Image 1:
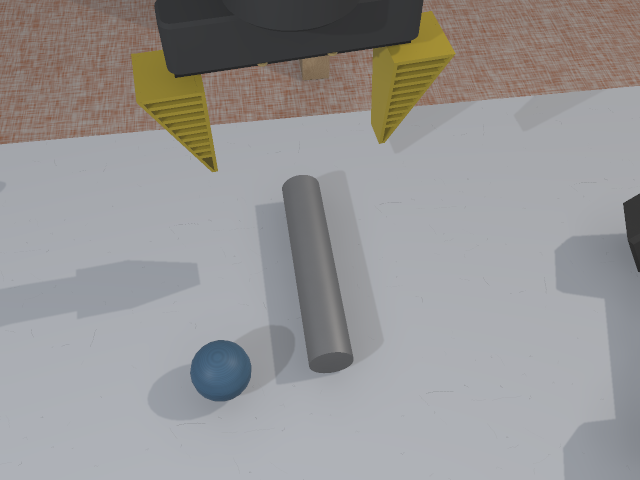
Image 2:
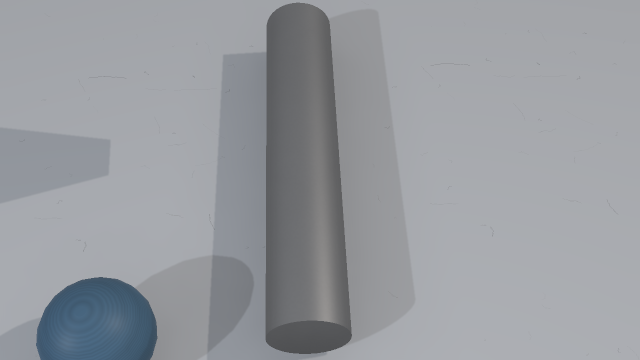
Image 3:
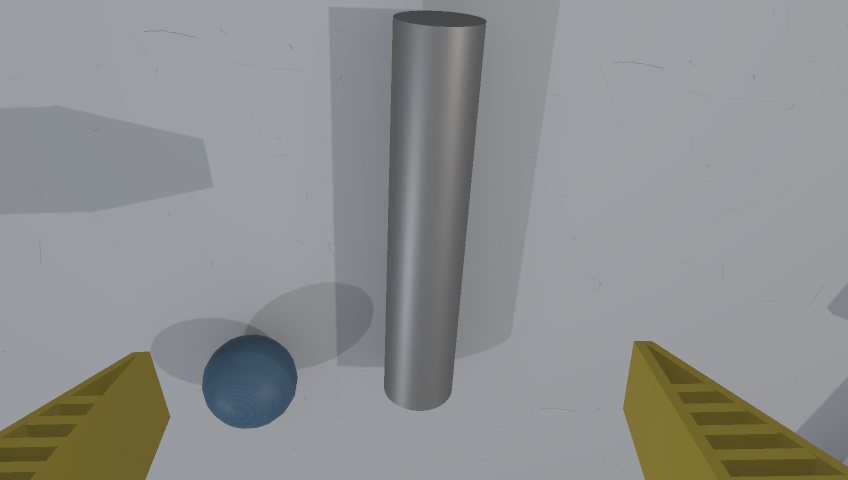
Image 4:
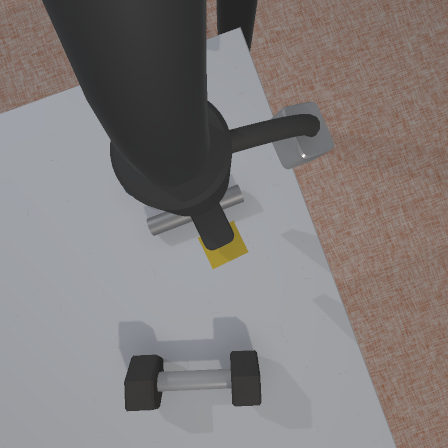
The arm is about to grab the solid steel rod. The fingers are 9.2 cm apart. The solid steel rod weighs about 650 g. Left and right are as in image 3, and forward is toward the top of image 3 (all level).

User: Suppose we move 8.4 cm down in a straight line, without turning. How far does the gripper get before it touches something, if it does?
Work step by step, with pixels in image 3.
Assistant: Path of the gripper's tip: (392, 380) to (406, 198)
Height above the table: 11.1 cm to 2.6 cm
Nothing is in the way.
Answer: All the way
